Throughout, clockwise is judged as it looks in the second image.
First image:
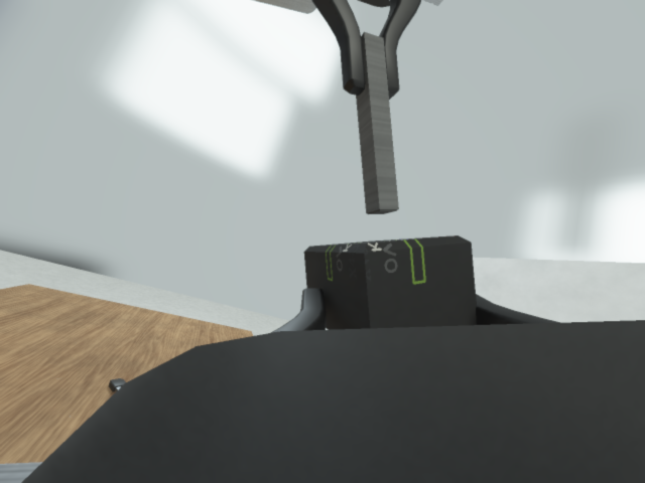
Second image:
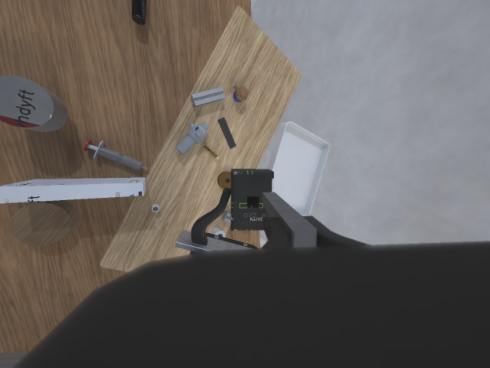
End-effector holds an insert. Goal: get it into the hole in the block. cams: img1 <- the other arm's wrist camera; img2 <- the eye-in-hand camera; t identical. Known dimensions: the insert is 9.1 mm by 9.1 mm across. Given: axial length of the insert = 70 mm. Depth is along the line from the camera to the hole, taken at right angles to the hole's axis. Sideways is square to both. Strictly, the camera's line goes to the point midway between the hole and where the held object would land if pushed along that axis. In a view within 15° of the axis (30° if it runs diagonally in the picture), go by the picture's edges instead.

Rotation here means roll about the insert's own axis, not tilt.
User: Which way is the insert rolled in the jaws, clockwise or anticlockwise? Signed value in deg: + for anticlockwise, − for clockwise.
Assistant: 1
